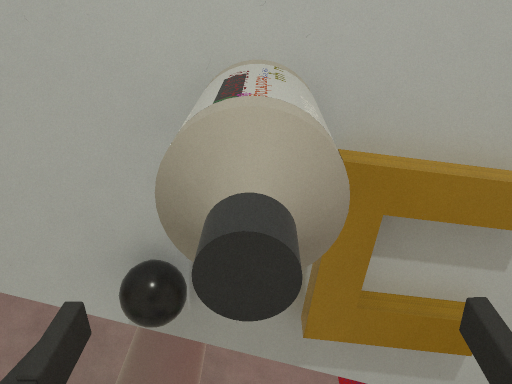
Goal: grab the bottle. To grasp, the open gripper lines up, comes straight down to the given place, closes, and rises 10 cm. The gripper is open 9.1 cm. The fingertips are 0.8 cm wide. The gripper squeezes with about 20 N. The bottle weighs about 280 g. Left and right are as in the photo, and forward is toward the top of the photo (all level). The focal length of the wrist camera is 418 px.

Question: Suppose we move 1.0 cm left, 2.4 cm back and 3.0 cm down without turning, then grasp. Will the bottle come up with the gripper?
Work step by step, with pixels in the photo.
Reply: Open fingertips: (106, 309) and (378, 306)
Their height above the table: 11.8 cm
Way in: clear.
Between the pads: nothing. They close 1.1 cm short of it.
Answer: No.

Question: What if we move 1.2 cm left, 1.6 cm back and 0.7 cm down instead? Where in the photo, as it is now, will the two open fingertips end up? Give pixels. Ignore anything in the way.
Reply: (64, 342) and (392, 339)
